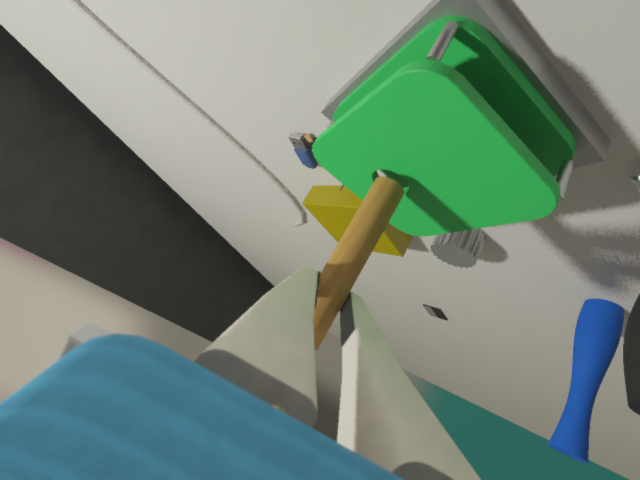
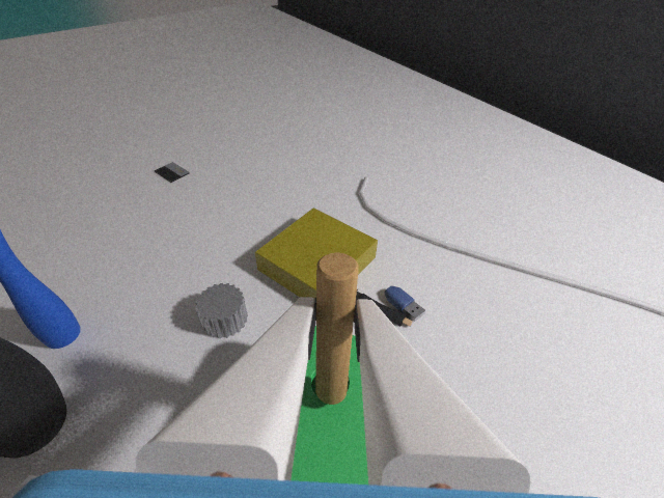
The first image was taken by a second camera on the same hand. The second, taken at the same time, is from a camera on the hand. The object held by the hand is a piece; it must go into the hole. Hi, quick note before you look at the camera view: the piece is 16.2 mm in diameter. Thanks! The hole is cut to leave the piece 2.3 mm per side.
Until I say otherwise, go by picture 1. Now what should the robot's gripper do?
Tilt the piece's back end 6 degrees towards the camera, pivoting on its tip. Shift the piece 8.5 mm away from the camera. Then slide it straight in.
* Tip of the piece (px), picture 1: [390, 185]
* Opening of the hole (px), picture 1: [390, 183]
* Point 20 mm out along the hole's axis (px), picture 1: [374, 213]
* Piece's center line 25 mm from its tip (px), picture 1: [367, 226]
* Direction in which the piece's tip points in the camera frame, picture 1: [0.50, -0.83, 0.23]
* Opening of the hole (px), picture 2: [329, 381]
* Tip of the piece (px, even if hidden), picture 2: [331, 391]
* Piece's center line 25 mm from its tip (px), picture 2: [332, 362]
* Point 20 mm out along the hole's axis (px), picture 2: [330, 363]
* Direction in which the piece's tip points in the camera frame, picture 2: [-0.02, 0.77, 0.63]
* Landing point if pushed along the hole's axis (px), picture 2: [331, 396]
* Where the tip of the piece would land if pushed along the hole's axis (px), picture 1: [395, 175]
